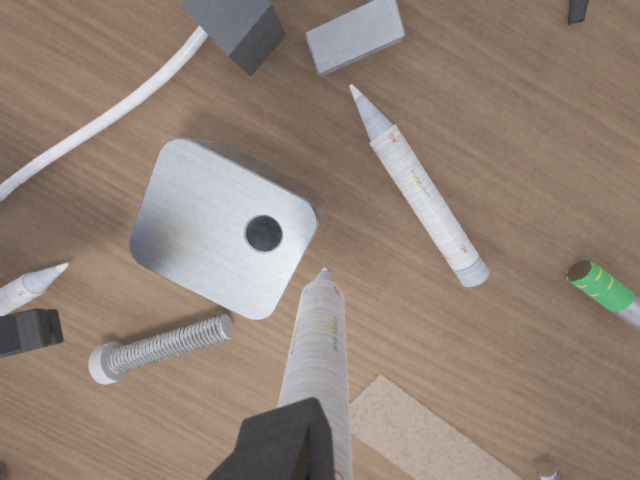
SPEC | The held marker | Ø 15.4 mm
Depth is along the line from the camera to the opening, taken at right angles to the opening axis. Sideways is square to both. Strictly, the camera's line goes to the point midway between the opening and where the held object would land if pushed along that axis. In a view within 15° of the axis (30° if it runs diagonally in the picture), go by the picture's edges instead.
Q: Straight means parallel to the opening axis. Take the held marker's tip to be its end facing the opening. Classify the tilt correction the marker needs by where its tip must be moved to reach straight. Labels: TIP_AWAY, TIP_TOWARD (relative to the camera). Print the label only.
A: TIP_AWAY
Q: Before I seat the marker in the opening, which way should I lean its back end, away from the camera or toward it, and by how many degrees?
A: Toward the camera, by 3.2 degrees.
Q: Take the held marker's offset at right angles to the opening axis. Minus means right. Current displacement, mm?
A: -30.6 mm
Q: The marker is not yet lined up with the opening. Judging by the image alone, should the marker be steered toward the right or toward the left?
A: Toward the left
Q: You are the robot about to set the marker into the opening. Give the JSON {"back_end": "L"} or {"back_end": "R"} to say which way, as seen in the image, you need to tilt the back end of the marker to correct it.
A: {"back_end": "L"}
